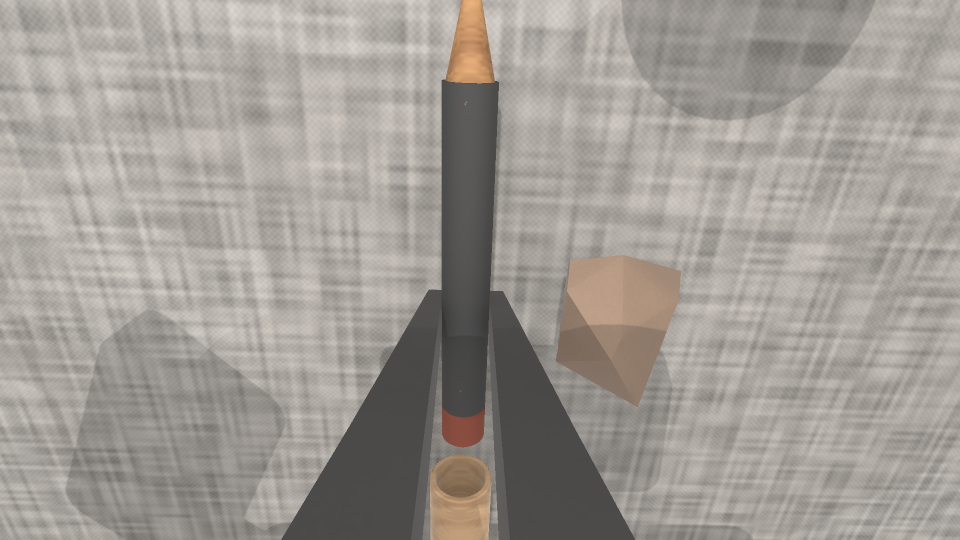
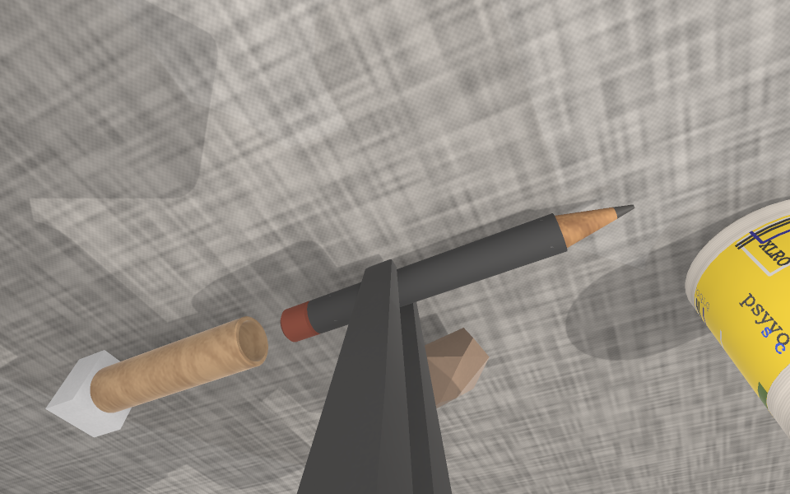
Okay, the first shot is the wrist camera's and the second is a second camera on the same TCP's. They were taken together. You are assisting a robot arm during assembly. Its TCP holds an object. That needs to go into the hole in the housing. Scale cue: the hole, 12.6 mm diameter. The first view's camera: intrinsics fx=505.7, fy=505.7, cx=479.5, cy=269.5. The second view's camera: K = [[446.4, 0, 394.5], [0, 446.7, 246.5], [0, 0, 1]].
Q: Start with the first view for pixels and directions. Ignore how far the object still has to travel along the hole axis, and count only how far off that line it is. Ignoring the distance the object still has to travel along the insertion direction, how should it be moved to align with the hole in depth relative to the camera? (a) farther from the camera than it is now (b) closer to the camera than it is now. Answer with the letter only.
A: b
